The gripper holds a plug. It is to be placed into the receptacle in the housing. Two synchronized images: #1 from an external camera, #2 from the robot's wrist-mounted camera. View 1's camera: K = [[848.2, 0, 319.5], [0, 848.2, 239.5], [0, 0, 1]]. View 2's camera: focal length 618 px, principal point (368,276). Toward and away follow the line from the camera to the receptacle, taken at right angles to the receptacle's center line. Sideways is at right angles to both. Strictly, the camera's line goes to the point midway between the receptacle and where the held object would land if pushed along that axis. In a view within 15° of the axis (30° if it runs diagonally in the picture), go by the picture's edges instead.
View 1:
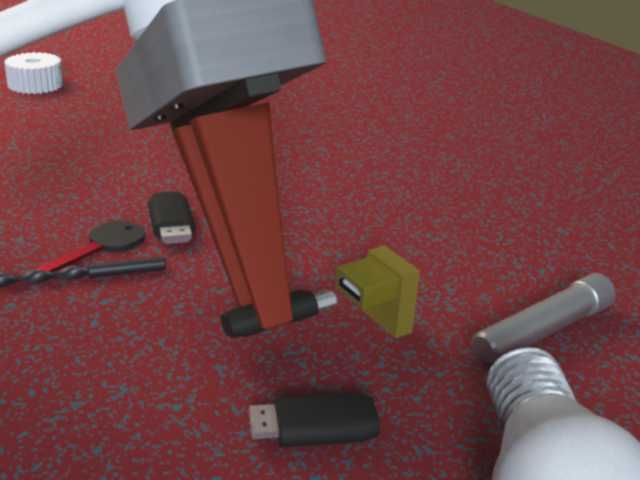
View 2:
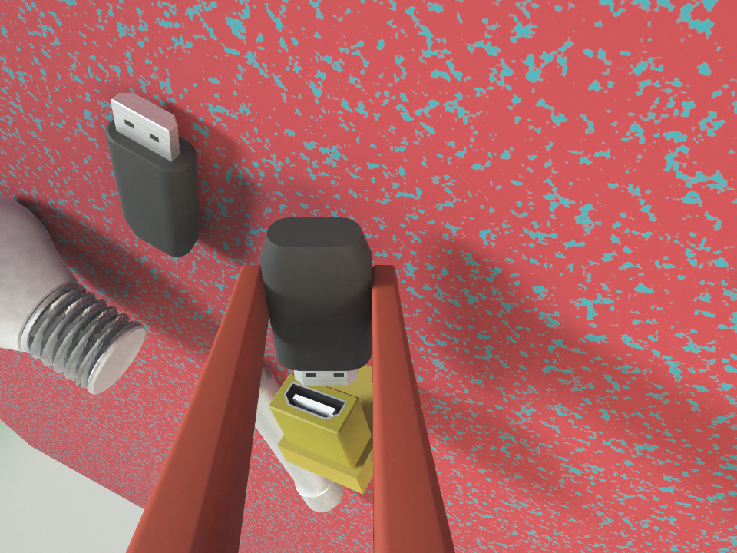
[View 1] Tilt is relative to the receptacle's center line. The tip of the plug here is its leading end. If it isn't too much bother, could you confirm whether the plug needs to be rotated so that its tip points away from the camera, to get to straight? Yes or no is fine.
Yes
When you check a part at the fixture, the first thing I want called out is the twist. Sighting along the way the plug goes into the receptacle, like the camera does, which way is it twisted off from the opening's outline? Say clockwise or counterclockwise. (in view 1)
counterclockwise
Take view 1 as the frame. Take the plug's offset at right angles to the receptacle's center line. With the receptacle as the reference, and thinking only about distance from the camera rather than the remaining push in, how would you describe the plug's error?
Further from the camera than the target
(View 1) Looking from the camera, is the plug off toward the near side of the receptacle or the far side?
Far side
